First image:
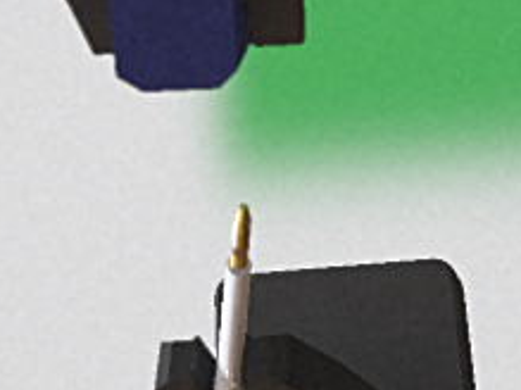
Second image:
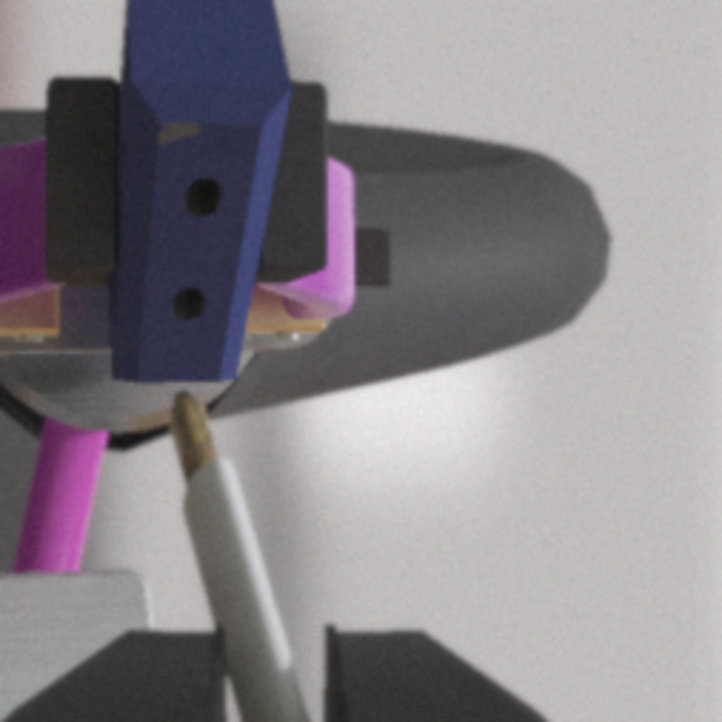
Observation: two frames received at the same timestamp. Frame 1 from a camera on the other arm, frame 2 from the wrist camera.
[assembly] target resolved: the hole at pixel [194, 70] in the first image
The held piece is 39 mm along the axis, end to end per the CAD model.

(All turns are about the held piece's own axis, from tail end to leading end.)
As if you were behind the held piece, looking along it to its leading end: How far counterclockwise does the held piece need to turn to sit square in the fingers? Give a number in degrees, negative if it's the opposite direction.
12.3
